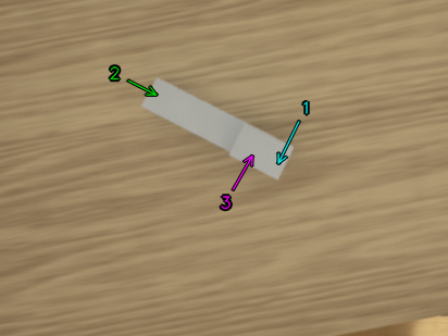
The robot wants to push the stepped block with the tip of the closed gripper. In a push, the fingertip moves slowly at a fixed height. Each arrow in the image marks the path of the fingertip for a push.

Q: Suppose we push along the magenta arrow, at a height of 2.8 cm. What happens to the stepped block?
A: It slides, and turns counterclockwise by about 25° (seen from above).
